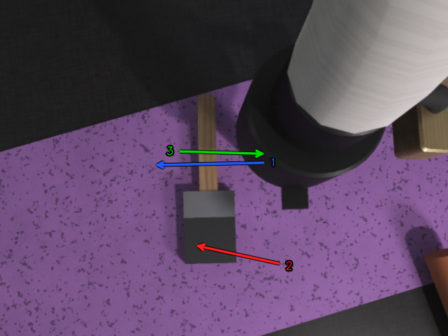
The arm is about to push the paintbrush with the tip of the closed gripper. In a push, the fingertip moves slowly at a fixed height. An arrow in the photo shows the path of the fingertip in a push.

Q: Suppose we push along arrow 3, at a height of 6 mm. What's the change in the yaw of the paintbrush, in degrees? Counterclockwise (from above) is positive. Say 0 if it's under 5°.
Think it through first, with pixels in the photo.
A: The push goes from (180, 151) to (262, 153).
In the photo, it goes mostly right.
The center of mass is at (208, 195).
The push's line passes above the center of mass.
Pushing right, above the center of mass, turns it clockwise.
Answer: -44
